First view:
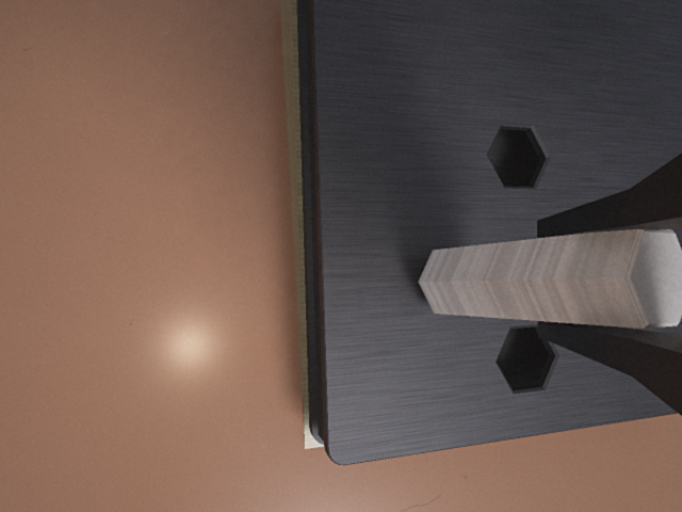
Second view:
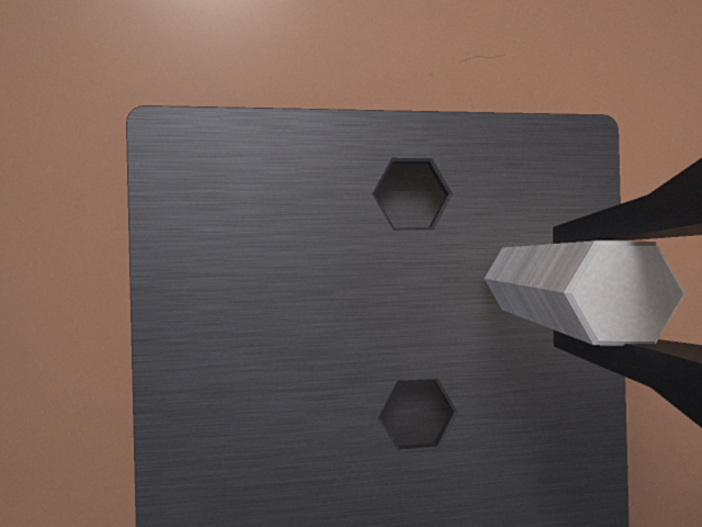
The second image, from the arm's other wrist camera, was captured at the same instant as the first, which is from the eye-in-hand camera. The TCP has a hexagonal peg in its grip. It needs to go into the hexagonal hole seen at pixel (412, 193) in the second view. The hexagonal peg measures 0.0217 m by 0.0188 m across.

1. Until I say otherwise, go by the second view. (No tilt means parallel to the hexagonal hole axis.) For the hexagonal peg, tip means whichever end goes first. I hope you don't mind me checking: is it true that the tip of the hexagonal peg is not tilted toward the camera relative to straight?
Yes

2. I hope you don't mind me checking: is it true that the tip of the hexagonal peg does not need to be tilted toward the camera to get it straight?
No

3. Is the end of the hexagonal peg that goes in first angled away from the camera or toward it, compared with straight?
away

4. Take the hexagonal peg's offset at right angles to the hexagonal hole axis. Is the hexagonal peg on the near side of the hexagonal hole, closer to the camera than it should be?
No

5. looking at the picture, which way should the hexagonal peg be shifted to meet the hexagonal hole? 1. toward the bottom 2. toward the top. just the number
2

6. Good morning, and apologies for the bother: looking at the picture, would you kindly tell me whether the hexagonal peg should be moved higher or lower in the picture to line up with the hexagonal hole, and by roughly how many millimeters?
Higher, by 30.6 mm

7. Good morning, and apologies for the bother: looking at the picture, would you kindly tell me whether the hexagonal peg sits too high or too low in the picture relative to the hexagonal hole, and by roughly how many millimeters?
Too low, by 30.6 mm

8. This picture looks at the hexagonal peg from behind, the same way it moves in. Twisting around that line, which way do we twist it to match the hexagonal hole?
Counterclockwise.

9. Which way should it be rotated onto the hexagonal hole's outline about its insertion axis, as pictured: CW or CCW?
CCW
